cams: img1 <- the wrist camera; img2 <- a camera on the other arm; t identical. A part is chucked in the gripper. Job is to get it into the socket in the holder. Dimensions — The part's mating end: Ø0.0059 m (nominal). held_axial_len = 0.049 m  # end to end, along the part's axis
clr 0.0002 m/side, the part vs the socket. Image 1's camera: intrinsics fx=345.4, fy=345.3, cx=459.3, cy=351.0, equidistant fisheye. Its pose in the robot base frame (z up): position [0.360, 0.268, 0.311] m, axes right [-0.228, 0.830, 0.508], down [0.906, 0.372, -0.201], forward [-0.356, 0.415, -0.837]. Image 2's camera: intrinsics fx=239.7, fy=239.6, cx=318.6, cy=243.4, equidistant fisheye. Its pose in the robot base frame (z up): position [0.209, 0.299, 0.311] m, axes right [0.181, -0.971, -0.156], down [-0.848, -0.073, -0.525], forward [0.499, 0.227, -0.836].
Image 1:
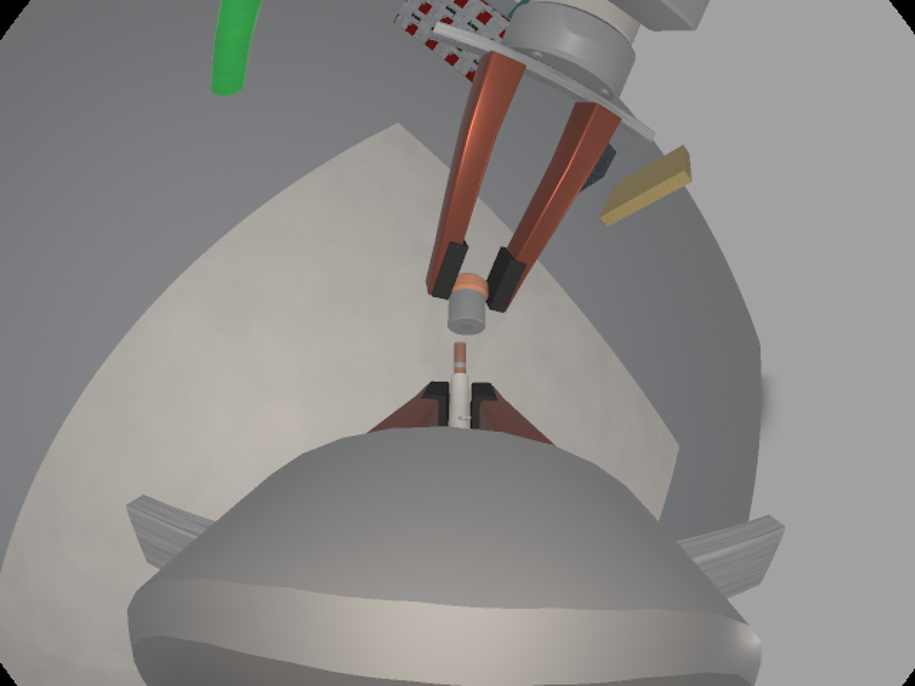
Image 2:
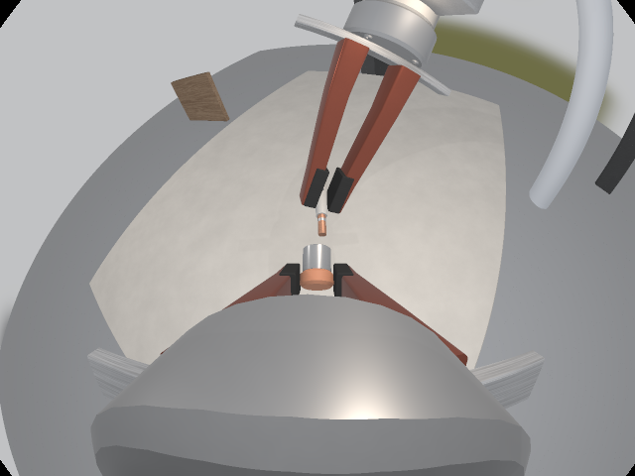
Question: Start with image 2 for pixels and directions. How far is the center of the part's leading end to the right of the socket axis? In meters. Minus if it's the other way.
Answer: 0.0039
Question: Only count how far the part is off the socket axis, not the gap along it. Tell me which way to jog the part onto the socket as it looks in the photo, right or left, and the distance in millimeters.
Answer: Left, 3.9 millimeters
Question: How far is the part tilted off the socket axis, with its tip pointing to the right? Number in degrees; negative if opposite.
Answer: 2
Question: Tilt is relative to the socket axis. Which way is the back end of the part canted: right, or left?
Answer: It's canted left.
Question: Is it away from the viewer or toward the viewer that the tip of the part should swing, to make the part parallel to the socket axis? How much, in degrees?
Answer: 2° away
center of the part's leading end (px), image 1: [460, 344]
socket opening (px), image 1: [466, 327]
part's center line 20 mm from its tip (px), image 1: [459, 384]
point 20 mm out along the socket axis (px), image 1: [466, 364]
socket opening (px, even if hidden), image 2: [316, 249]
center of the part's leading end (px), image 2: [322, 234]
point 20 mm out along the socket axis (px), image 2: [316, 223]
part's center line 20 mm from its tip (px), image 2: [321, 211]
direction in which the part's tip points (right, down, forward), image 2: [0.03, 0.89, -0.45]
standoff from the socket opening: 0.0105 m
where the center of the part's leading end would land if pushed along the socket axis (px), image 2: [322, 248]
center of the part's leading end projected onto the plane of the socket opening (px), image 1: [460, 324]
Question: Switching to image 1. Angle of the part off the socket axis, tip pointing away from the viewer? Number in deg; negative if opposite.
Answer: -3
